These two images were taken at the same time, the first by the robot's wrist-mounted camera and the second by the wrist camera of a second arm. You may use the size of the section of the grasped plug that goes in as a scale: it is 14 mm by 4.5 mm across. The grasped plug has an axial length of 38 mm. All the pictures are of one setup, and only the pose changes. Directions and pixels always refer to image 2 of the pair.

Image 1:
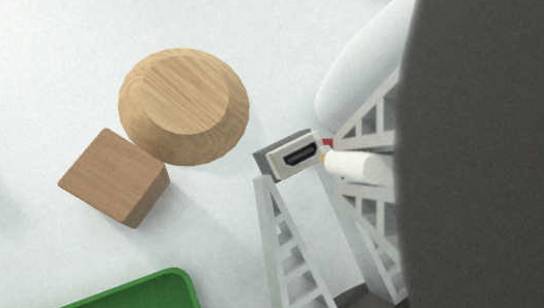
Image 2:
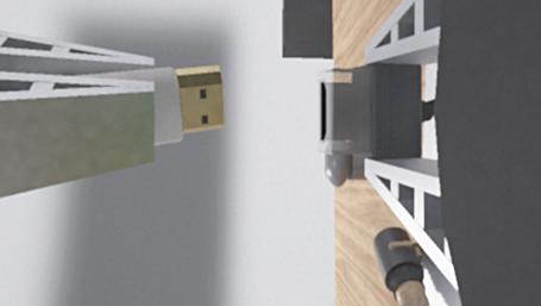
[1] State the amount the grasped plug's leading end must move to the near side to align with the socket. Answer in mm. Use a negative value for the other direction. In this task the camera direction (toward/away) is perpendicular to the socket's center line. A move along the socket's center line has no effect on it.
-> -4.3

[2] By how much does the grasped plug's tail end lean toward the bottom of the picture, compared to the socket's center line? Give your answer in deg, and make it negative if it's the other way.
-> 8

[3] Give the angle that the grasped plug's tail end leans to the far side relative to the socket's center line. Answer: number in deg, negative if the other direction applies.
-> -1
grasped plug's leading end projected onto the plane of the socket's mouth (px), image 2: [330, 100]

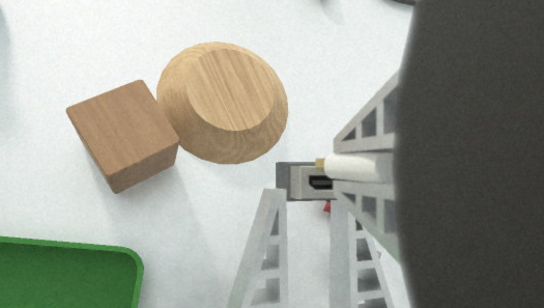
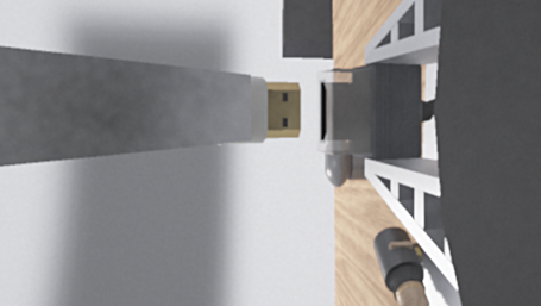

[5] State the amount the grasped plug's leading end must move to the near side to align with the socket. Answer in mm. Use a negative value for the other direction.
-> 5.6

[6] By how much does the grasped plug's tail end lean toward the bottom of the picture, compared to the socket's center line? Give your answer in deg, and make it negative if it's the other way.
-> 0

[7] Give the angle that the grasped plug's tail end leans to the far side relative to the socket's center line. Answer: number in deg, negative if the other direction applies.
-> -1
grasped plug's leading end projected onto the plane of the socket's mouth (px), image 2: [316, 110]

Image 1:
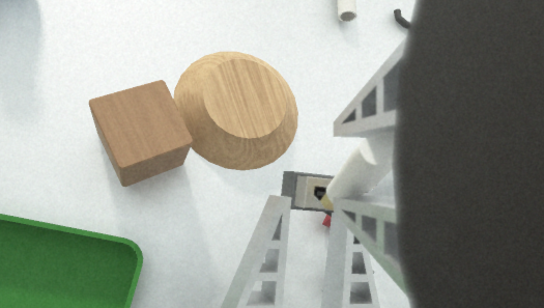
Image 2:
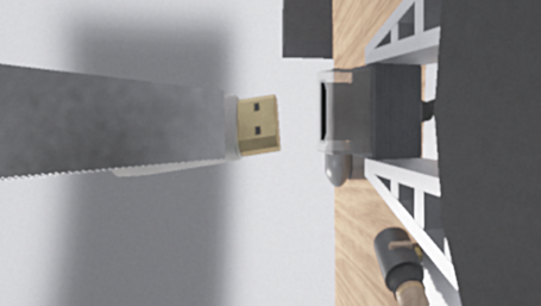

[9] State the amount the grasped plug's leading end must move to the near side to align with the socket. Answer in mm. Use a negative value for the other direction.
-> -0.5

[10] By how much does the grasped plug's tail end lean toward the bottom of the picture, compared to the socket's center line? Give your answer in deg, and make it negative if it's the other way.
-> 9

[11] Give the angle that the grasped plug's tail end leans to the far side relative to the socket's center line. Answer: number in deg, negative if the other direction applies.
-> 23
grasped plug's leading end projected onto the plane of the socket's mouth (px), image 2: [324, 119]
